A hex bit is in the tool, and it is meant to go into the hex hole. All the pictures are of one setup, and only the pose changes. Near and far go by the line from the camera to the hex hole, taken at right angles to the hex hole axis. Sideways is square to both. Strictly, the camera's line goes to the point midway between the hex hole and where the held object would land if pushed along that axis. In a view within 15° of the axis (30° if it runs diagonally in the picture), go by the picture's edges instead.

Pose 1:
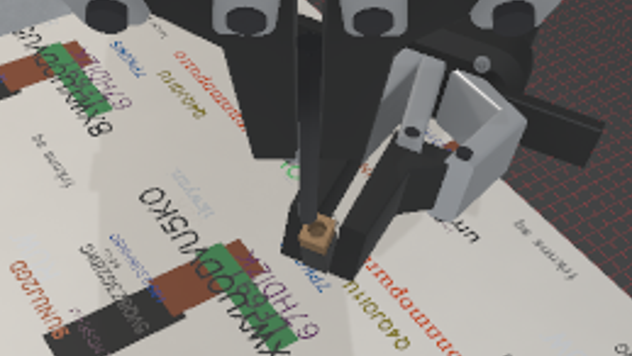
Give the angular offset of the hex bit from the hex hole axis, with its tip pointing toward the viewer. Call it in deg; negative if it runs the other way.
1

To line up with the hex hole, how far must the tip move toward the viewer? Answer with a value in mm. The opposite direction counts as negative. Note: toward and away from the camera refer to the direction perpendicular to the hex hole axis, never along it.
-3

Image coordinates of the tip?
(307, 216)

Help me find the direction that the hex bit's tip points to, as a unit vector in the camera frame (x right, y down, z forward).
[0.01, 0.25, 0.97]

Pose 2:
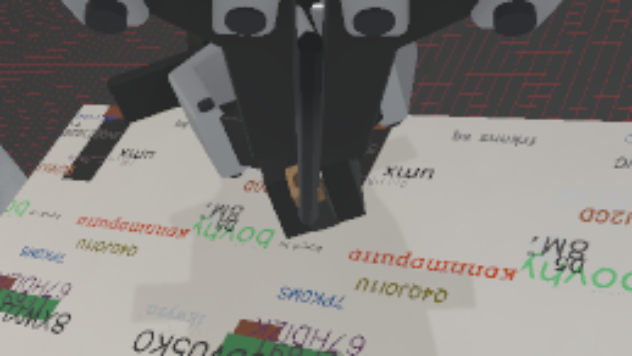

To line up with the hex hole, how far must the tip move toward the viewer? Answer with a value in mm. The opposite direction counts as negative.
-10

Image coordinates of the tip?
(308, 216)

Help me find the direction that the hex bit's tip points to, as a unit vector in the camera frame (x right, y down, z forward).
[0.01, 0.25, 0.97]

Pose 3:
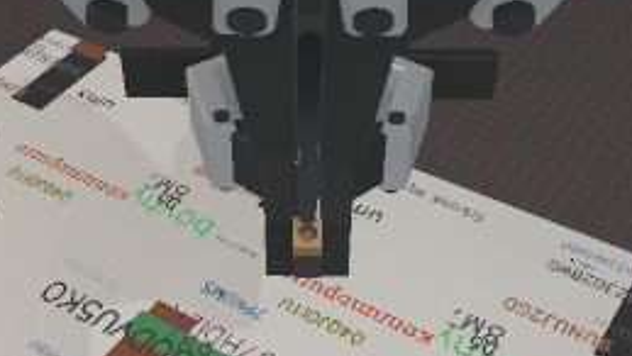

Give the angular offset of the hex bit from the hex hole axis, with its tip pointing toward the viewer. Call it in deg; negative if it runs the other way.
0

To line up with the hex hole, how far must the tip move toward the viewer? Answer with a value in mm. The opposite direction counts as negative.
0

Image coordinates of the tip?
(307, 216)

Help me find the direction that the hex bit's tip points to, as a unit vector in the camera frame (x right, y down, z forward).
[0.01, 0.25, 0.97]

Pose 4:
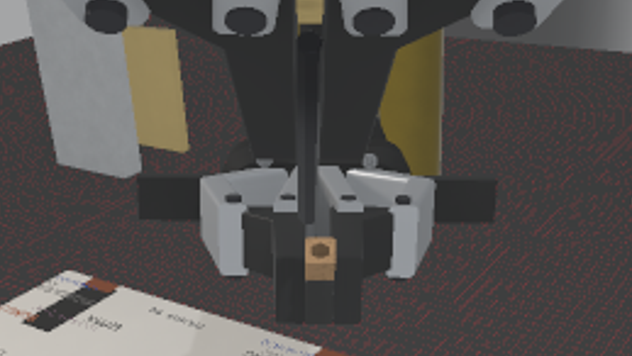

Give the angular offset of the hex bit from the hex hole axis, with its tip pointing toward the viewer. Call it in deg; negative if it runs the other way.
-21

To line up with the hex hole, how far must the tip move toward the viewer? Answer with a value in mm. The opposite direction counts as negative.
1

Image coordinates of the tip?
(307, 216)

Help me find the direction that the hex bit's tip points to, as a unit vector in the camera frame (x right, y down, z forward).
[0.01, 0.25, 0.97]

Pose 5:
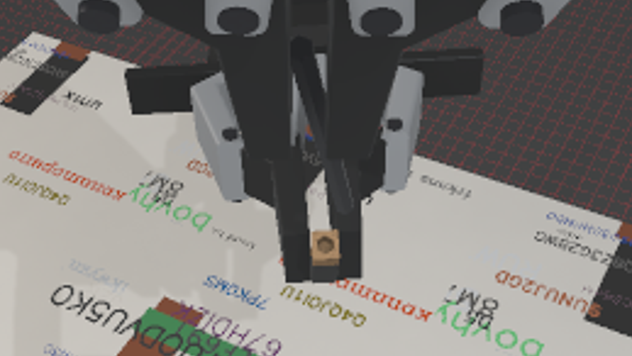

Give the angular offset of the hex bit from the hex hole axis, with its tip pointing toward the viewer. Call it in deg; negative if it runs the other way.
-1

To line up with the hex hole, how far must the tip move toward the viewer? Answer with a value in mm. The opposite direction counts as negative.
1

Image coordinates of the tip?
(345, 206)

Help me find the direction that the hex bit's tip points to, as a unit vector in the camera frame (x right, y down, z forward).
[0.15, 0.21, 0.97]

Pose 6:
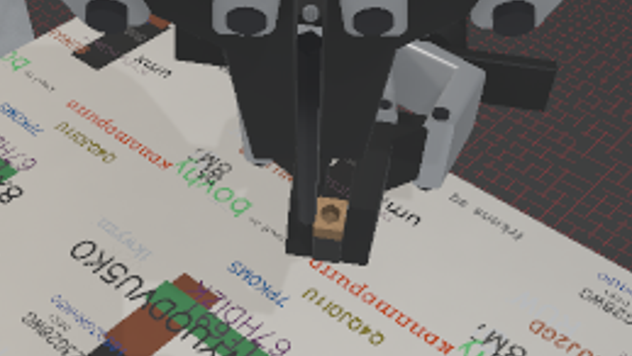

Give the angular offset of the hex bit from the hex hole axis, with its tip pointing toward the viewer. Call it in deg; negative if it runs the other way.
0

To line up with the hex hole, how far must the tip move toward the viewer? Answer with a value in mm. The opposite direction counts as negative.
-3

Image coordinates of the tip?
(307, 216)

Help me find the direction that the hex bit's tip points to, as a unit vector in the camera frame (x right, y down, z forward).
[0.01, 0.25, 0.97]

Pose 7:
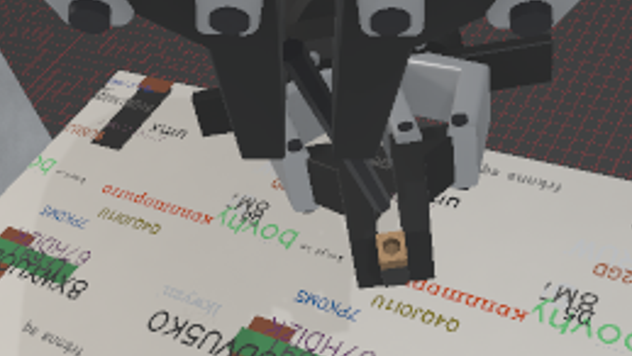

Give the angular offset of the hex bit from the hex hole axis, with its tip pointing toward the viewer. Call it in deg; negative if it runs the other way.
0

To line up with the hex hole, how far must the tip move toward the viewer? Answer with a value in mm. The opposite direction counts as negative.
1

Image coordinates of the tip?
(382, 204)

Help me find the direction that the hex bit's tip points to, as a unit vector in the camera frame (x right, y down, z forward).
[0.28, 0.21, 0.94]
